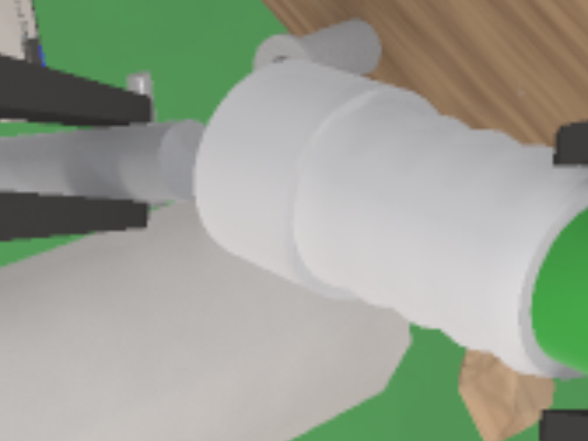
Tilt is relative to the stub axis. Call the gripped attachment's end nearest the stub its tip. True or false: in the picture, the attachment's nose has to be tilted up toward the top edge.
False
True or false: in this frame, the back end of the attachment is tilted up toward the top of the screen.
False
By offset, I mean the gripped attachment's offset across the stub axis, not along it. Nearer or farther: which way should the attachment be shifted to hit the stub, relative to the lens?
Farther
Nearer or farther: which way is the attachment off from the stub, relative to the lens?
Nearer
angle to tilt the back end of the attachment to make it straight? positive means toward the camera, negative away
-3°
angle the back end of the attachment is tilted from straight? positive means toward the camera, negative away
+3°
